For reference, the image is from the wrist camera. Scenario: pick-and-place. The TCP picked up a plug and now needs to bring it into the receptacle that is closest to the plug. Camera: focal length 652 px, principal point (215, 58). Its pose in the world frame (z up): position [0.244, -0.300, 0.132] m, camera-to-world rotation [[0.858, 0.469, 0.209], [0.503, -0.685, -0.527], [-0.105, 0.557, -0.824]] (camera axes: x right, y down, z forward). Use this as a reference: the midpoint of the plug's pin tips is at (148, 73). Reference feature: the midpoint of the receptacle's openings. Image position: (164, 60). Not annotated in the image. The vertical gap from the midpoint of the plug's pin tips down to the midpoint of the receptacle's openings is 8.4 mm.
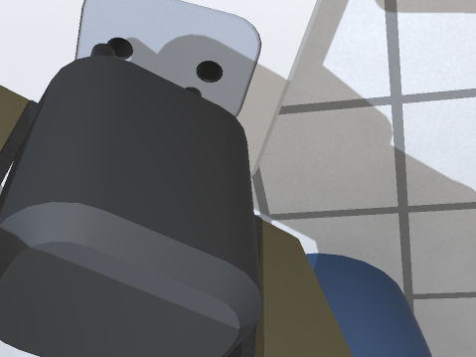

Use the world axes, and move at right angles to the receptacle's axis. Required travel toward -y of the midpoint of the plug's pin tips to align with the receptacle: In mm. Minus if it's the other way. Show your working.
Move to the right ≈ 2.3 mm, along [0.97, 0.23, 0.00]
Move further from the camera ≈ 1.8 mm, along [0.23, -0.97, 0.00]
y: 2.3 × 0.23 + 1.8 × -0.97 = -1.2 mm
Answer: 1.2
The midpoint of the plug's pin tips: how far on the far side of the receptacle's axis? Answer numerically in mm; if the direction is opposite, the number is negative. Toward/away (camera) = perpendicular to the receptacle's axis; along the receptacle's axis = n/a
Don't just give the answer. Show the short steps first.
Tip at (148, 73), receptacle at (164, 60)
Gap along the axis ≈ 8.4 mm
Pushed straight in, it lands at (155, 49)
Its miss has a component of 7.4 px nearer to the camera
Scale that way ≈ 3.99 px/mm
Offset = 7.4 / 3.99 = 1.9 mm
Answer: -1.9
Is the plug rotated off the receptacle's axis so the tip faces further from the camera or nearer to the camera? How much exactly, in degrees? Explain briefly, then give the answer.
If it were straight, the plug would be seen about 37° from end-on
It's seen about 32° from end-on
Its rear end leans 37 - 32 = 5° nearer to the camera, so its tip points further from the camera
Answer: 5° further
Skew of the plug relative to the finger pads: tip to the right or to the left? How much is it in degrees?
4° left
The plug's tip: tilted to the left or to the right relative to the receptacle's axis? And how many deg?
5° left
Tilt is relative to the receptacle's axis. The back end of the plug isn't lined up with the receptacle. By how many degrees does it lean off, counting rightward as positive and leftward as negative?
+5°
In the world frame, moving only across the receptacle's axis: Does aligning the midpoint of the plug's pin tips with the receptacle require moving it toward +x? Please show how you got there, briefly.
Move to the right ≈ 2.3 mm, along [0.97, 0.23, 0.00]
Move further from the camera ≈ 1.8 mm, along [0.23, -0.97, 0.00]
x: 2.3 × 0.97 + 1.8 × 0.23 = 2.6 mm
Answer: yes
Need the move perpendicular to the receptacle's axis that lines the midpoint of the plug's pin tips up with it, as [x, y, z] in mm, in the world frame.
[2.7, -1.3, 0.0]
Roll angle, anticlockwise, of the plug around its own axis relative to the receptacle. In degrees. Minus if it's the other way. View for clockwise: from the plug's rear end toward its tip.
-18
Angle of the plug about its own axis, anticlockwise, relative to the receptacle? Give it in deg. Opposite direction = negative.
-18
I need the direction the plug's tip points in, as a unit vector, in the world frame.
[-0.07, -0.12, -0.99]
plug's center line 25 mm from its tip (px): (136, 155)
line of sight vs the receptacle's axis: 36°
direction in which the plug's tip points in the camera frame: [-0.02, -0.50, 0.86]
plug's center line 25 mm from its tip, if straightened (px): (118, 163)
